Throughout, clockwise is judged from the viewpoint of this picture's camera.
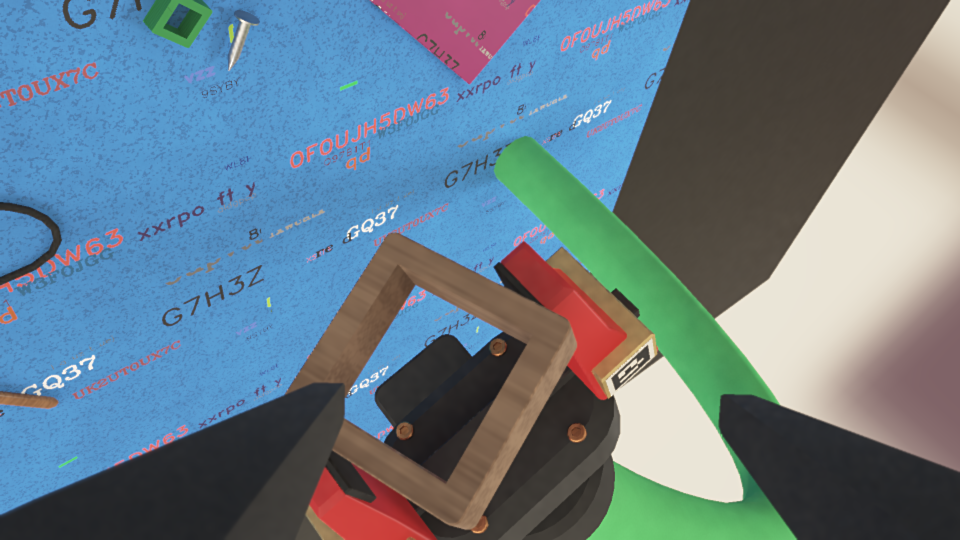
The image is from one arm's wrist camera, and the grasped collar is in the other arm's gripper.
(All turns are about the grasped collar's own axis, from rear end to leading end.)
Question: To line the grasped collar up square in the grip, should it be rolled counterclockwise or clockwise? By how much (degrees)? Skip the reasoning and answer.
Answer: 18° clockwise
